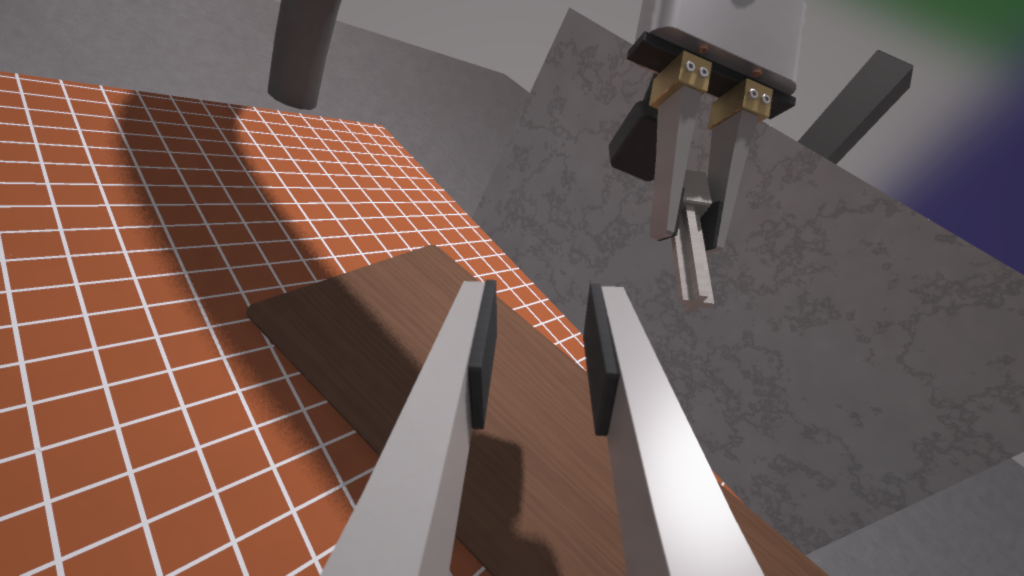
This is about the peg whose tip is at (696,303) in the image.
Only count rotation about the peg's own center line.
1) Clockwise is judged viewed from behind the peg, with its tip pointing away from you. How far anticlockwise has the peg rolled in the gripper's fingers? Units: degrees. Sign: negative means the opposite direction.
-13.9

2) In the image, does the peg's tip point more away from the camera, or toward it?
Toward

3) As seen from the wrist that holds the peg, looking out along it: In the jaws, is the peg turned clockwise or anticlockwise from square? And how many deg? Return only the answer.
13.9 degrees clockwise

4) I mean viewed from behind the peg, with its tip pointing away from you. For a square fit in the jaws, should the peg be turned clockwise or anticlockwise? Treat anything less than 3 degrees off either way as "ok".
Anticlockwise

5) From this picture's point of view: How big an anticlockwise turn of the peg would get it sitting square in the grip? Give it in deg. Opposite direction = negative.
-13.9
